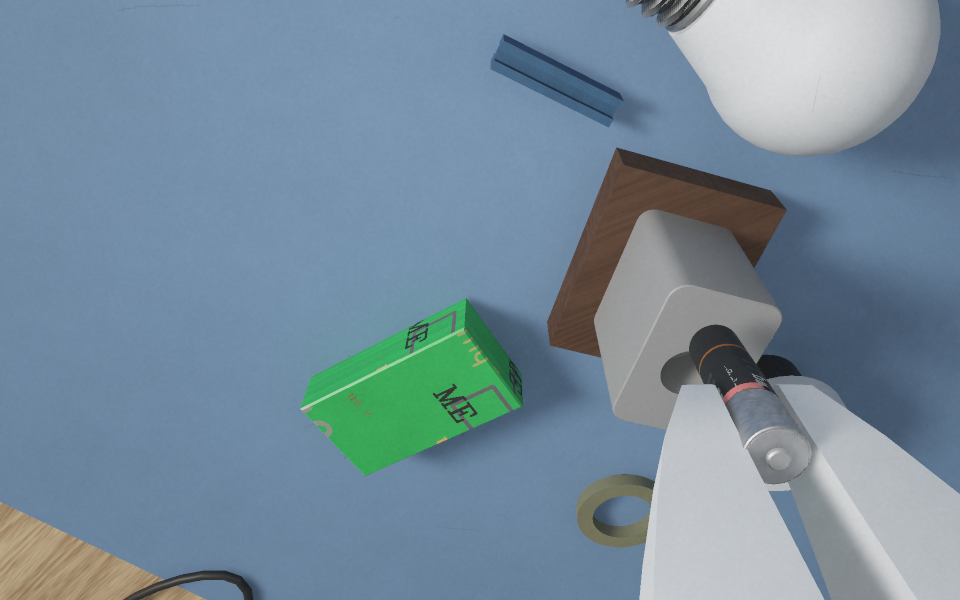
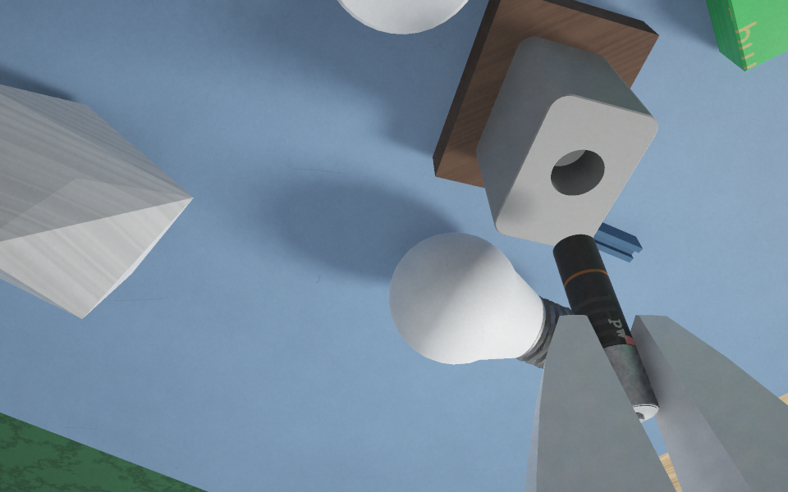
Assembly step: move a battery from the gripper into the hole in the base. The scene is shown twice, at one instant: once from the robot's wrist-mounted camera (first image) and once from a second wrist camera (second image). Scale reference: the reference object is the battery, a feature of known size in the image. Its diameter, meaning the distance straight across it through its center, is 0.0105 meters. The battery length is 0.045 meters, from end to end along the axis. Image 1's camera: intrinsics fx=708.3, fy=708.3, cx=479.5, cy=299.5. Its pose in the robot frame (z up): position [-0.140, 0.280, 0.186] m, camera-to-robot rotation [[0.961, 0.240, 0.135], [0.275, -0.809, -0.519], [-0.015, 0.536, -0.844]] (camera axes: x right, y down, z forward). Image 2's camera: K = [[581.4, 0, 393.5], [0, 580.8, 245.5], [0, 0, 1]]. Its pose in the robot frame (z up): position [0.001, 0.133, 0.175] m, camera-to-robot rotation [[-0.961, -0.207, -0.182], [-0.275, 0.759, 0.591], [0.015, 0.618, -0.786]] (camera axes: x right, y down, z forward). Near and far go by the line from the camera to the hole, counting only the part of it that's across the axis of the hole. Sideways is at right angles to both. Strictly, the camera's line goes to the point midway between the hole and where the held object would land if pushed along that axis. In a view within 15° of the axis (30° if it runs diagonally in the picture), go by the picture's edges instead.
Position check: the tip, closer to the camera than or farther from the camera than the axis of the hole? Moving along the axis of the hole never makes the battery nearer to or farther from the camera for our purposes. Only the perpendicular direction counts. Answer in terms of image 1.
Closer

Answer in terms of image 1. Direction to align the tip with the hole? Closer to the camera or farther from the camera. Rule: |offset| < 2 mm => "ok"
Farther

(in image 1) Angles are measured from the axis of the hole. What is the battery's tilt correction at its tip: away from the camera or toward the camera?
The tip needs 13.5° toward the camera.

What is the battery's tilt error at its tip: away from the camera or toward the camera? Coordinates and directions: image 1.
The tip is off by 13.5° away from the camera.

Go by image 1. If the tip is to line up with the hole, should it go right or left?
Left

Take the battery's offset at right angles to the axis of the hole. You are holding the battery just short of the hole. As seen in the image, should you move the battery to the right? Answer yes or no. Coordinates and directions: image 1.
No

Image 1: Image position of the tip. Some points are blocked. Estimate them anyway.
[713, 346]

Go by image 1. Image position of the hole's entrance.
[688, 373]

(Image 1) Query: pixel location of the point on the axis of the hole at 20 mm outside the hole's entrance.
[709, 431]

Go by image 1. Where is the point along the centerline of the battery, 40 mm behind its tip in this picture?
[769, 443]

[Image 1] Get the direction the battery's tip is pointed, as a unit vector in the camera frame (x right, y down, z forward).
[0.08, -0.33, 0.94]

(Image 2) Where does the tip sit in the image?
[573, 246]

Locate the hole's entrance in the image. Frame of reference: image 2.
[577, 173]

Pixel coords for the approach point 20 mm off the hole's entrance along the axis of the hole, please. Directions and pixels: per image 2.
[601, 220]

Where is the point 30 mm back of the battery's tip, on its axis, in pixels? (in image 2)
[611, 353]

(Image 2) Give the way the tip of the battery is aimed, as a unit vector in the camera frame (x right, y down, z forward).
[-0.08, -0.78, 0.62]

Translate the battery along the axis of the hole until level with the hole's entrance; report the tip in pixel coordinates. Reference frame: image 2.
[563, 223]

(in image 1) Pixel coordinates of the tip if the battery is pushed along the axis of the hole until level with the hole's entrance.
[702, 320]
